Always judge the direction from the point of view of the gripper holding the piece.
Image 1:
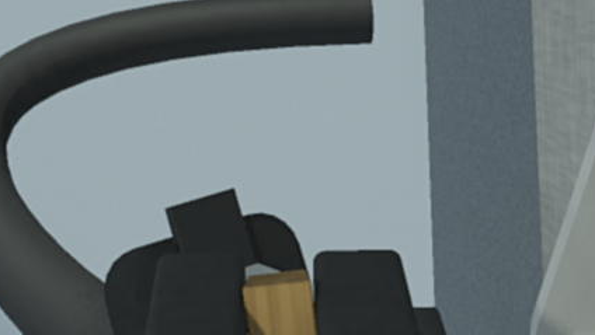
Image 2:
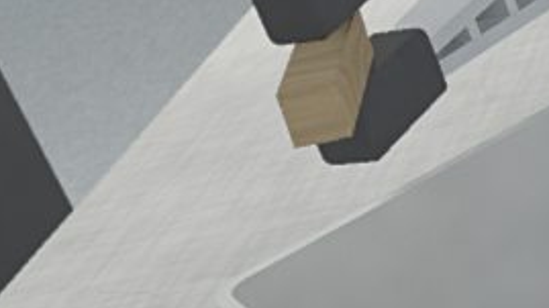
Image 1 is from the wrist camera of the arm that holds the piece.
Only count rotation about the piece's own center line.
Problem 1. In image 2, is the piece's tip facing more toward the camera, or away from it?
Toward

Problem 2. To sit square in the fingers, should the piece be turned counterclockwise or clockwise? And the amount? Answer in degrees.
Clockwise, 5°
